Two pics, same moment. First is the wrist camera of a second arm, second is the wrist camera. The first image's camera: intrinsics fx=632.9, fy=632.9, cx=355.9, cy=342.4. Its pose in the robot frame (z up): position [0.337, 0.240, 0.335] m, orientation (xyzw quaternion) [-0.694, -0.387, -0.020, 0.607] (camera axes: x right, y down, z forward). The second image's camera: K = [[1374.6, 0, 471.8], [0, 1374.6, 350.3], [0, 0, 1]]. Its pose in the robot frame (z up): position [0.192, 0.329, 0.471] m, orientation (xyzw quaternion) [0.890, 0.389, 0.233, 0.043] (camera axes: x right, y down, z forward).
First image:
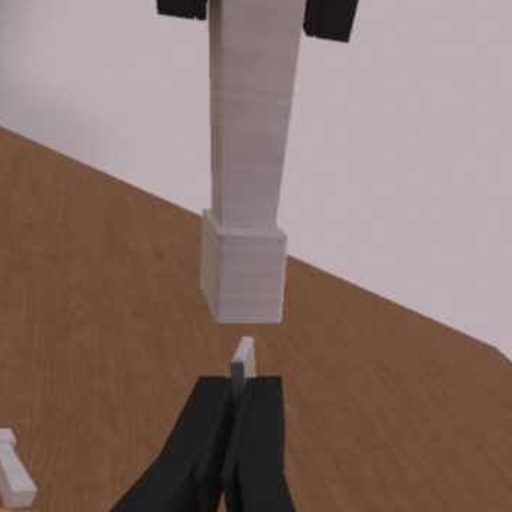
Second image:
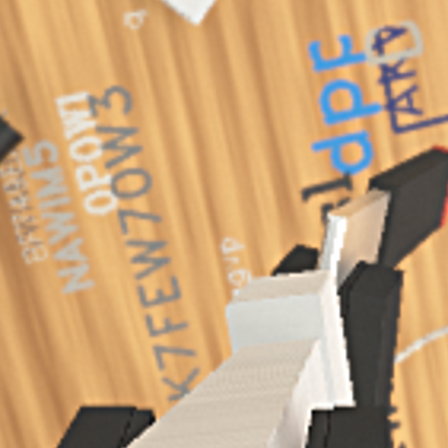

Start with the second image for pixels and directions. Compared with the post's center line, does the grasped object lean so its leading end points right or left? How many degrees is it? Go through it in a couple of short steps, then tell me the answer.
Leading end at [302, 354]
30 mm back along its center line: [268, 419]
If it were straight, that would be at [237, 412]
The difference has a component of 29.9 px right
At about 8.51 px/mm, that's 29.9 / 8.51 = 3.5 mm
Its rear end leans asin(3.5 / 30) = 7° that way, so its leading end points left
Answer: left, 7°
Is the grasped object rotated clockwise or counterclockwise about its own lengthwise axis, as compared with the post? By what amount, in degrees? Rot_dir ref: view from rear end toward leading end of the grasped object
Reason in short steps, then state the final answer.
Across its leading end, its midline runs from [259, 359] to [345, 349]
Matched to the post, that would run from [259, 345] to [345, 364]
So it's rolled about 20° counterclockwise
Answer: counterclockwise, 20°
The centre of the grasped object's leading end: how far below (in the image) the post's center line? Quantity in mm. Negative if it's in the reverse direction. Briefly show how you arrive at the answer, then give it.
Leading end at [302, 354], post at [326, 262]
Gap along the axis ≈ 13.0 mm
Pushed straight on, it lands at [324, 334]
Its miss has a component of 72.3 px down in the image
Scale that way ≈ 6.85 px/mm
Offset = 72.3 / 6.85 = 10.6 mm
Answer: 10.6
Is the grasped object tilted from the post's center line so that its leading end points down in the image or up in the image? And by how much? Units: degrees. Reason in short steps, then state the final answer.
Leading end at [302, 354]
30 mm back along its center line: [268, 419]
If it were straight, that would be at [237, 412]
The difference has a component of 6.5 px down in the image
At about 8.45 px/mm, that's 6.5 / 8.45 = 0.8 mm
Its rear end leans asin(0.8 / 30) = 2° that way, so its leading end points up in the image
Answer: up, 2°
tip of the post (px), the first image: [242, 346]
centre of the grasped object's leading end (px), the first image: [238, 303]
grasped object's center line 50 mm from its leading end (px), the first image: [254, 14]
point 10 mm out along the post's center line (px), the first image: [238, 302]
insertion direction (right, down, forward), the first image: [0.00, 0.93, 0.36]
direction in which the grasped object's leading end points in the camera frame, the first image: [-0.12, 0.93, 0.36]
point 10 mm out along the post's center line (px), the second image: [309, 274]
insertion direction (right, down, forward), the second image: [0.13, -0.22, 0.97]
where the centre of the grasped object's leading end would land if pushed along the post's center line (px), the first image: [242, 366]
